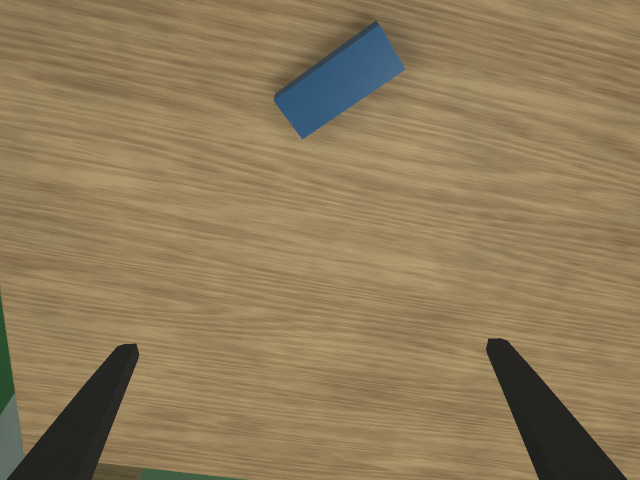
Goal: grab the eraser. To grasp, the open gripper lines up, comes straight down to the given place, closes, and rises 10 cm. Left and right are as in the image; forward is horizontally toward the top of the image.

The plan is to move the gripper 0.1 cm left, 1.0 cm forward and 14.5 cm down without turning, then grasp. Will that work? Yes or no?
No

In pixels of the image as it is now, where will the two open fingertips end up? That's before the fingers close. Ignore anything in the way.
(217, 127) and (398, 125)

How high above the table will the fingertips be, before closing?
0.6 cm
